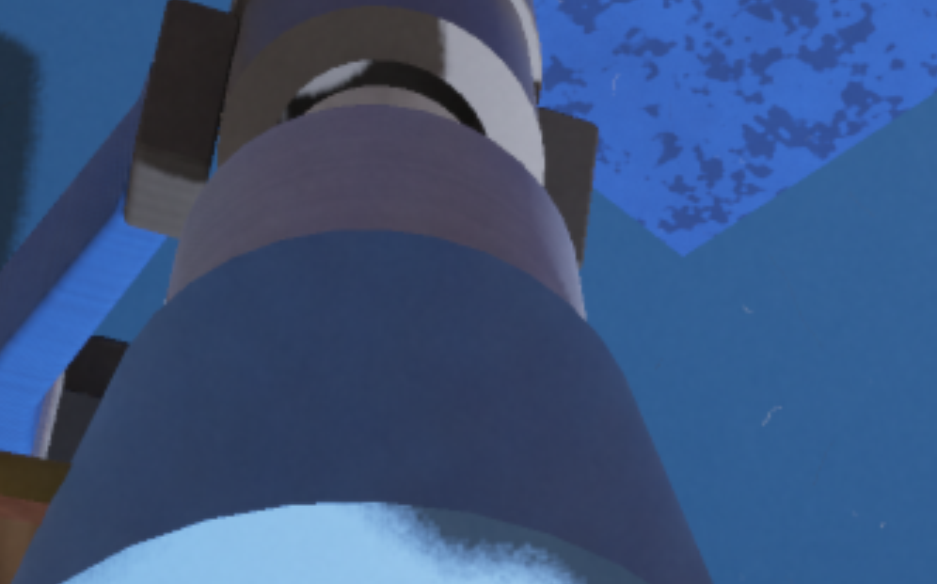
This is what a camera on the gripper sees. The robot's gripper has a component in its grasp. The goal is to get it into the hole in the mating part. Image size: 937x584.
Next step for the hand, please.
It's lined up and straight, so slide it straight in.
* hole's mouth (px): (382, 169)
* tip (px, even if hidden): (381, 184)
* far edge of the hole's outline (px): (380, 270)
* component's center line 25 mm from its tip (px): (379, 289)
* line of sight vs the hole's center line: 24°
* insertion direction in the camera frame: [-0.07, -0.65, 0.76]
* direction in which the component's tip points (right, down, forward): [-0.07, -0.65, 0.76]
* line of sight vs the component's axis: 25°
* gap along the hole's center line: 4 mm
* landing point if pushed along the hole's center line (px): (381, 170)
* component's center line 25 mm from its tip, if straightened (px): (379, 289)
